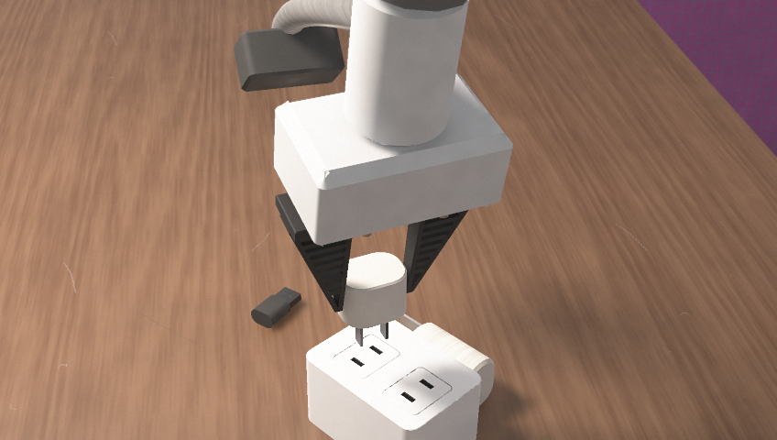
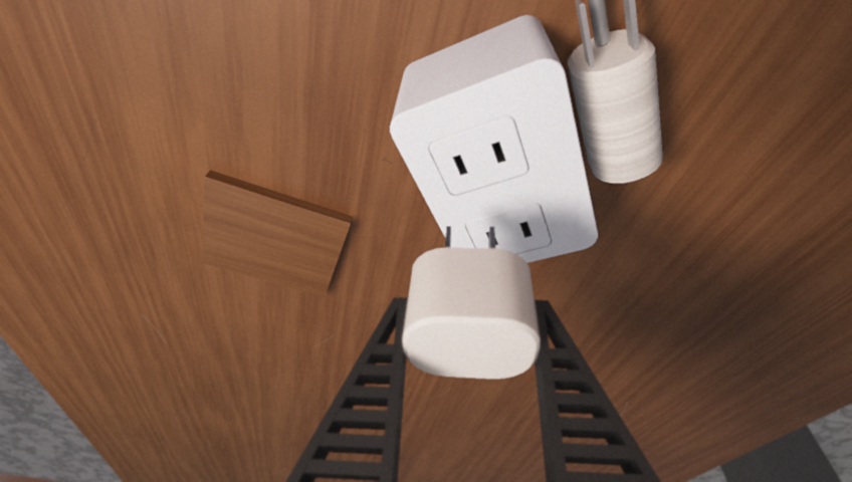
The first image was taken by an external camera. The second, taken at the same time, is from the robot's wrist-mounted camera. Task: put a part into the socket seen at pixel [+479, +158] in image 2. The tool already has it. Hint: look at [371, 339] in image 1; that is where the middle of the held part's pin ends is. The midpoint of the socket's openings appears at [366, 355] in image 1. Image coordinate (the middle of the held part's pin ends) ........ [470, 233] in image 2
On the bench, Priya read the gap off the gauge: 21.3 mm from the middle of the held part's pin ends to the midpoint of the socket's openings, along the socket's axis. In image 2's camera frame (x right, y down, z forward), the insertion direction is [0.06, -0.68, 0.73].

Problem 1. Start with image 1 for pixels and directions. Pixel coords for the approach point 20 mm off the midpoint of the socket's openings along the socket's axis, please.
[367, 324]

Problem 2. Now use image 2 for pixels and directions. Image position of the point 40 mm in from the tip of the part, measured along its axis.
[469, 349]

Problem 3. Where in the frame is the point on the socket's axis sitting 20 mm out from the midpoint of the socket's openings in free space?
[481, 197]

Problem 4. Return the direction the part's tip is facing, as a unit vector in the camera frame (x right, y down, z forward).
[0.08, -0.69, 0.72]

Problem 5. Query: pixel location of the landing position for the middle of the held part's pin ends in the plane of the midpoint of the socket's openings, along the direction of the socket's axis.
[468, 191]

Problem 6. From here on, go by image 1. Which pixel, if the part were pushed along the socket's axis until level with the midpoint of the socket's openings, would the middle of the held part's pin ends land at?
[371, 373]

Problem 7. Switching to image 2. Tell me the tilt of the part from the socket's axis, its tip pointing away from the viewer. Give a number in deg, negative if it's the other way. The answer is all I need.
0

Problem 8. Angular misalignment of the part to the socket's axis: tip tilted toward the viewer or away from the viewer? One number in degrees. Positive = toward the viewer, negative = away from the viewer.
0

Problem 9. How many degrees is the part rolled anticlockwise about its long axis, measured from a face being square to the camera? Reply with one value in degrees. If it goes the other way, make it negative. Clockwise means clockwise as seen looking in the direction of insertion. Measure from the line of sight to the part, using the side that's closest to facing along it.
-2

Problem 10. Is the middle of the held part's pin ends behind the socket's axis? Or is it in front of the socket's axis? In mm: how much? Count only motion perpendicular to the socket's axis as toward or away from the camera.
behind, 12.3 mm

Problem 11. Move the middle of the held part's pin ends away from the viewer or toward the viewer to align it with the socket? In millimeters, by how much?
toward, 12.3 mm

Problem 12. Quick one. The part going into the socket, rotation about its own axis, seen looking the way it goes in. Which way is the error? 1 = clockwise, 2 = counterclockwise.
1

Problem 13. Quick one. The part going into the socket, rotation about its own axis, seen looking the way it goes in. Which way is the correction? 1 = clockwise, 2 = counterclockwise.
2
